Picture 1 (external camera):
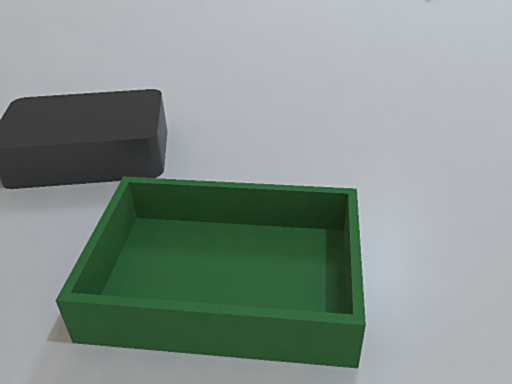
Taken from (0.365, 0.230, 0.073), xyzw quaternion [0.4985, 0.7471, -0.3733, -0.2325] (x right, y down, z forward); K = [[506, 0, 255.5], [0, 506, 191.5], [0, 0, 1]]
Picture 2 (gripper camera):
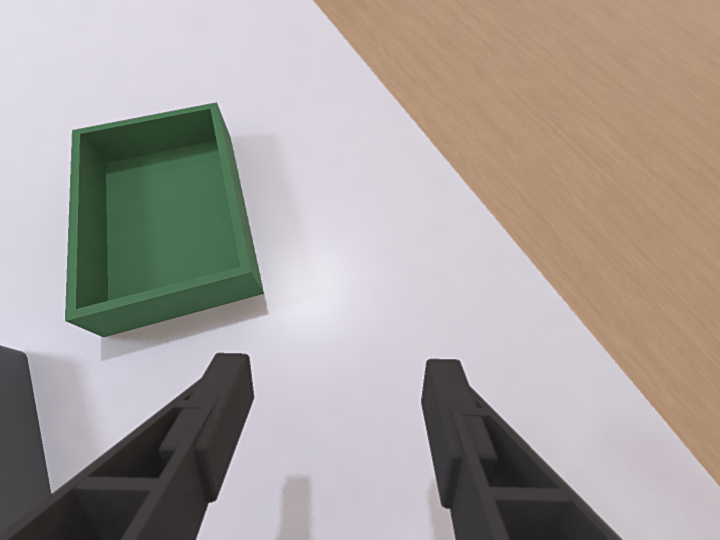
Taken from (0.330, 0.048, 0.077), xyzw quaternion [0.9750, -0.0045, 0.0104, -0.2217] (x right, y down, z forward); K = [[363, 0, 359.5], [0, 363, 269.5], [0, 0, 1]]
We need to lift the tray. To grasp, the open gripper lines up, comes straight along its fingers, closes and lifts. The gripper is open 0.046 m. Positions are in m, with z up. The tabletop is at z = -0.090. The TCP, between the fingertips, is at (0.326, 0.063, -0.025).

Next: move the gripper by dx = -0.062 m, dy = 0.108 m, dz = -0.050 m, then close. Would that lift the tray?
Yes.
